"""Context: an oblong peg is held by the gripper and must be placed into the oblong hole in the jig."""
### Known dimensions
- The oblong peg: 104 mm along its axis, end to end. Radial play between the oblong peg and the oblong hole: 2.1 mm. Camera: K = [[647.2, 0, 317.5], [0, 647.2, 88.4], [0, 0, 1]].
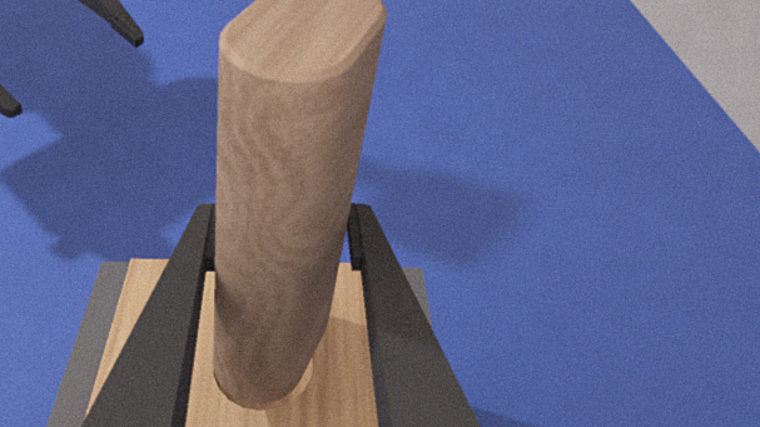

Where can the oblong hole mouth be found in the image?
(265,335)

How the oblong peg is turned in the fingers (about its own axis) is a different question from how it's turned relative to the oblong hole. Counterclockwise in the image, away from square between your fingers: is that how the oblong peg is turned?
No

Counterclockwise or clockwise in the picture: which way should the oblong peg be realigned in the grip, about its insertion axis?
counterclockwise

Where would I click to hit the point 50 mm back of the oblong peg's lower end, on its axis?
(286,215)

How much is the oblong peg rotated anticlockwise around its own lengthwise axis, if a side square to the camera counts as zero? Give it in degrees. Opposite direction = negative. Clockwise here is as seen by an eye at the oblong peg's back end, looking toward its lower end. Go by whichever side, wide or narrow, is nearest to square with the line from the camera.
-21

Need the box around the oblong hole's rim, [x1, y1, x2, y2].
[213, 274, 313, 409]

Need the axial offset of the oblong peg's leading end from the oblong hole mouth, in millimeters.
11.1 mm

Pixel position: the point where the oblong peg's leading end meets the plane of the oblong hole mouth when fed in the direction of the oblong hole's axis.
(273,359)

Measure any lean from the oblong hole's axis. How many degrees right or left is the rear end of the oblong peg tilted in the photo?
4° right.

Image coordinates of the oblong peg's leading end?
(273,337)

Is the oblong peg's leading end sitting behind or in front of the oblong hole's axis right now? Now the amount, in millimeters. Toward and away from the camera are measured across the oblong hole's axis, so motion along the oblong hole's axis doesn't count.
In front, 8.0 mm

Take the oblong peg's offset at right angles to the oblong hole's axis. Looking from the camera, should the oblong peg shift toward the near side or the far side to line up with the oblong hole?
Far side

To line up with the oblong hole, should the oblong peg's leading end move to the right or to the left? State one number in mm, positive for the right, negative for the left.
-2.4

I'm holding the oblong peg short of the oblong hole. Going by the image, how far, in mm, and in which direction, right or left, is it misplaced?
2.4 mm, right

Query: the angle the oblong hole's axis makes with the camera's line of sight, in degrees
33°

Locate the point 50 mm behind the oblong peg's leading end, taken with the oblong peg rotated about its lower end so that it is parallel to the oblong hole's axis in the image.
(271,214)

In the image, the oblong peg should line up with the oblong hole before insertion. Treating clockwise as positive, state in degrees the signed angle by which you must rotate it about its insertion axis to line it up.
-24°

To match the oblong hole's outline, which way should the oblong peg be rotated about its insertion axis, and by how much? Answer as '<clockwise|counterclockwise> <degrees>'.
counterclockwise 24

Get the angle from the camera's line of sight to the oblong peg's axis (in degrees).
33°
